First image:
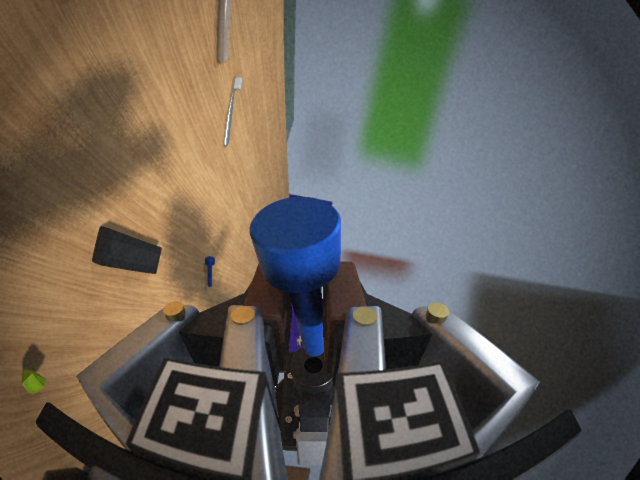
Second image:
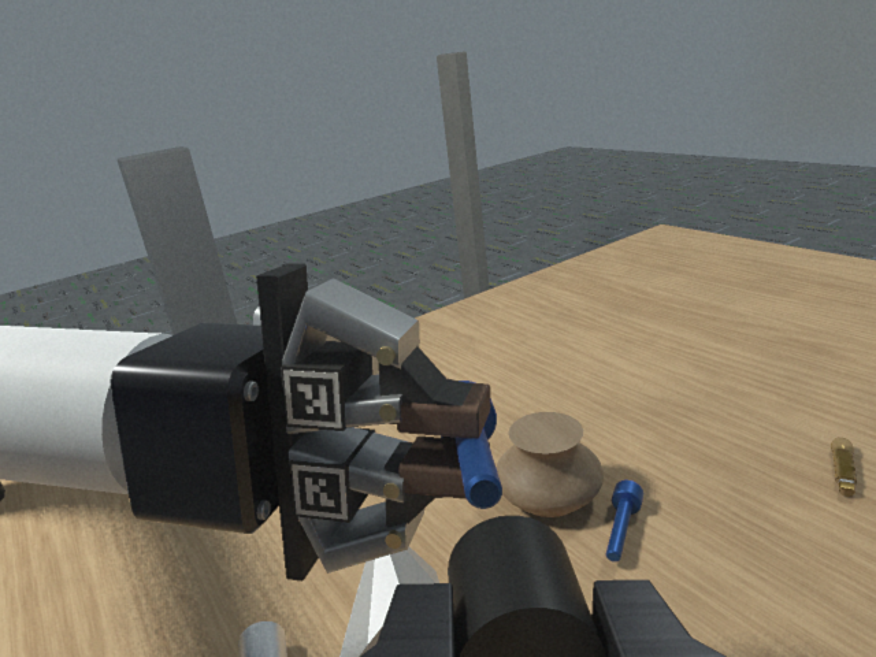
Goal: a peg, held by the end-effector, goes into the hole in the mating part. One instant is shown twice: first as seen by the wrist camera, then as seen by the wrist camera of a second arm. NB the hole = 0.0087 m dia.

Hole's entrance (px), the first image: (313, 365)
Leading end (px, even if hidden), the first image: (314, 347)
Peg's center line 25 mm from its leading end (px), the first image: (309, 313)
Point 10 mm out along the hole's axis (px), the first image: (313, 357)
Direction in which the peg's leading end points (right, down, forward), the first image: [0.07, 0.75, 0.65]
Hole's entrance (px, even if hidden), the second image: (507, 567)
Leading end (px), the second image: (484, 493)
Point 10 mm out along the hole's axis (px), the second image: (500, 535)
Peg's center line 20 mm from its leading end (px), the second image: (475, 457)
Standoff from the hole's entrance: 25.1 mm
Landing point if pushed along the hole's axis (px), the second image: (499, 565)
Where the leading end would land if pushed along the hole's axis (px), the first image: (314, 368)
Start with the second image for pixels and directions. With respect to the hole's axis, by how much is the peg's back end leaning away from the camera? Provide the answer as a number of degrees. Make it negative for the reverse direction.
4
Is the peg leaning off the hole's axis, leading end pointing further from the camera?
No
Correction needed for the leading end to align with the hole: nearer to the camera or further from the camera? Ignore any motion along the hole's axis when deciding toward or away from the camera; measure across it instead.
Further
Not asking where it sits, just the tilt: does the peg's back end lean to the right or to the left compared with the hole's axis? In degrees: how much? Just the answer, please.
1 degree left
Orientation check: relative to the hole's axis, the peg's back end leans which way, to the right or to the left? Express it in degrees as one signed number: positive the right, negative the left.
-1
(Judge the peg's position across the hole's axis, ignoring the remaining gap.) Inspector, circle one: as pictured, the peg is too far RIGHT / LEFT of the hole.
Left
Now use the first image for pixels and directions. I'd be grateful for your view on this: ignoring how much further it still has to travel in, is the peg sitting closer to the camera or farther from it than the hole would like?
closer
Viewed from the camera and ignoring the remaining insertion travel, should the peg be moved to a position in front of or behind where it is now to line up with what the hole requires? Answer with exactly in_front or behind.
behind
